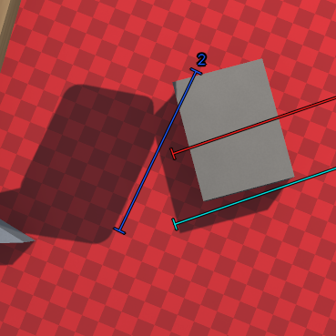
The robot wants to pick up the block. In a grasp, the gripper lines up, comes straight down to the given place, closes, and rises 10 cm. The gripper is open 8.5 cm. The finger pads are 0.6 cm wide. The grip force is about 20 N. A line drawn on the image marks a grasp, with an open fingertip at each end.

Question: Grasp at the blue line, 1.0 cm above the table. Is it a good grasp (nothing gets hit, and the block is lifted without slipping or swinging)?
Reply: No
